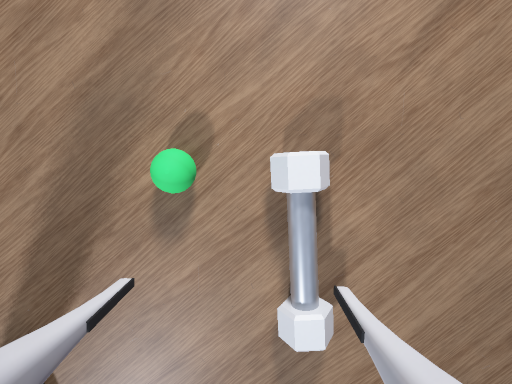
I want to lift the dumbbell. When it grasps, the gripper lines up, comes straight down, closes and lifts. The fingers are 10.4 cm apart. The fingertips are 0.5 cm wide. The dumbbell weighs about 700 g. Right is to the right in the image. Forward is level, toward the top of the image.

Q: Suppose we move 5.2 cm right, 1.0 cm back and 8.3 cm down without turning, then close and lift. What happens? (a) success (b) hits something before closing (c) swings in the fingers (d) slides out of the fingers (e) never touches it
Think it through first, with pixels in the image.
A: Open fingertips: [242, 251] and [371, 255]
Their height above the table: 3.6 cm
Way in: clear.
Between the pads: nothing. They close 0.3 cm short of it.
Answer: e

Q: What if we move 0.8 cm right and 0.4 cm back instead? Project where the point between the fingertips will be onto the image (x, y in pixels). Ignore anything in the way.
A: [249, 292]

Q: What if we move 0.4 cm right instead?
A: [242, 286]

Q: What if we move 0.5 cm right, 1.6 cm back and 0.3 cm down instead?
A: [243, 312]

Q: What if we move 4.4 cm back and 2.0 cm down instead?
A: [237, 341]
